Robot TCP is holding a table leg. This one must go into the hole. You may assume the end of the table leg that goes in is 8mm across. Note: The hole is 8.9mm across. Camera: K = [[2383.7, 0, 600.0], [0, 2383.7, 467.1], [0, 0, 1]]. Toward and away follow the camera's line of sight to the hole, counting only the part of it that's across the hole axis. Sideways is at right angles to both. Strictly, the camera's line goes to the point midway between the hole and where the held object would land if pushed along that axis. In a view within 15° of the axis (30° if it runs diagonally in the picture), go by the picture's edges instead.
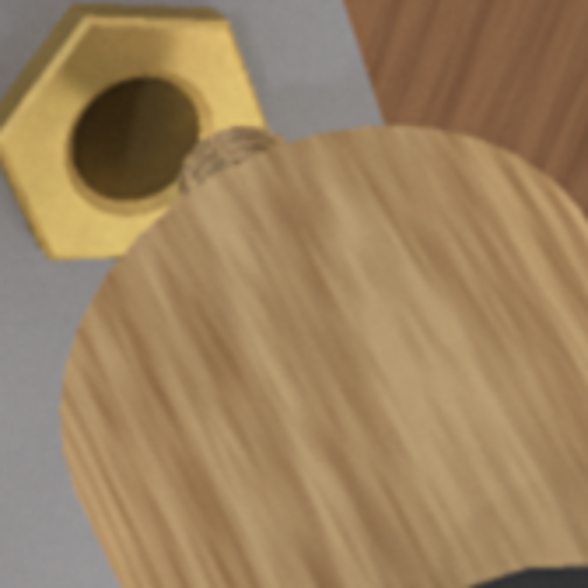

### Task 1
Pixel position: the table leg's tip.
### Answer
(237, 177)
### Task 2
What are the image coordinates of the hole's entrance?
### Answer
(140, 144)
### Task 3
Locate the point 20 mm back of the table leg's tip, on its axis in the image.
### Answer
(329, 346)
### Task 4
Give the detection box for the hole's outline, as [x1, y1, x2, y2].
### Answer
[75, 80, 204, 206]
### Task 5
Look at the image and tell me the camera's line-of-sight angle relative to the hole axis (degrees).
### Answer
34
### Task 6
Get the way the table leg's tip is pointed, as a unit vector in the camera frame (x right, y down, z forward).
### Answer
[-0.37, -0.57, 0.73]
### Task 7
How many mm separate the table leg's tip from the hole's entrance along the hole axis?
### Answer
6 mm
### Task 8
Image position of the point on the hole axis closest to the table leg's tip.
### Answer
(179, 186)
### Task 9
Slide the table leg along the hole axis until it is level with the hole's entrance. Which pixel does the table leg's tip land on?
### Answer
(197, 136)
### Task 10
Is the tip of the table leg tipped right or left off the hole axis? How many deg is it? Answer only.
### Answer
8° right
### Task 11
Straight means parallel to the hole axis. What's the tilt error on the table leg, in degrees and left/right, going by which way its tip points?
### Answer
8° right
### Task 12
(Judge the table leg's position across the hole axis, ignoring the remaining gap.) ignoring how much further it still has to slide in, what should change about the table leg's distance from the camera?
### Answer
make it closer
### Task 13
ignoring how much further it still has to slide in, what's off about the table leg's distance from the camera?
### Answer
it's too far
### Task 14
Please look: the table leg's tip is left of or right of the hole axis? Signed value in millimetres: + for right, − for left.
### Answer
3
